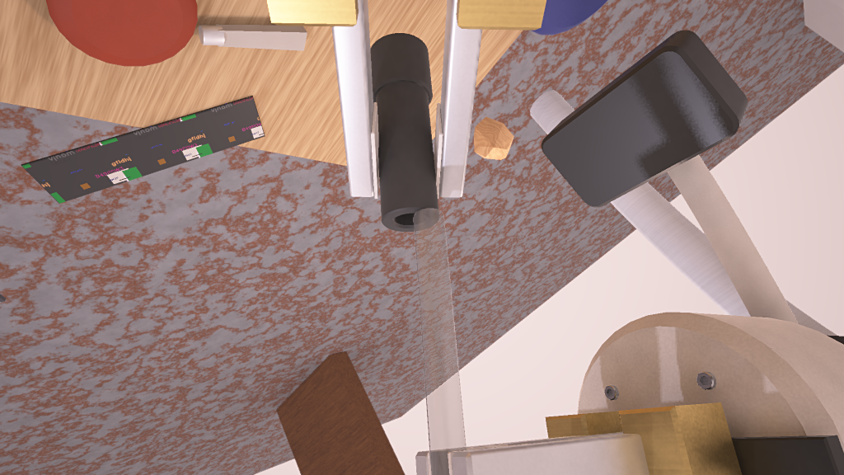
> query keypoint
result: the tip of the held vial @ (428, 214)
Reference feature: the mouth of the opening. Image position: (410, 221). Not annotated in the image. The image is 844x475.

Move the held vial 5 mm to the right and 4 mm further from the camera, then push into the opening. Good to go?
Not yet. That move goes the wrong way. Shift the held vial 5 mm to the left and 4 mm further from the camera. Then push it straight in.
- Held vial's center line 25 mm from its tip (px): (435, 303)
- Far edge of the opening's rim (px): (411, 227)
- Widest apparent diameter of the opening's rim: 32 px
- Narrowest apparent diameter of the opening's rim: 13 px
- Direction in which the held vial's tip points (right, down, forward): [-0.07, -0.93, 0.36]
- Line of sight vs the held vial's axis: 66°
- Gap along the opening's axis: 0 mm
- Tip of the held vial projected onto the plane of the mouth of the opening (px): (428, 213)
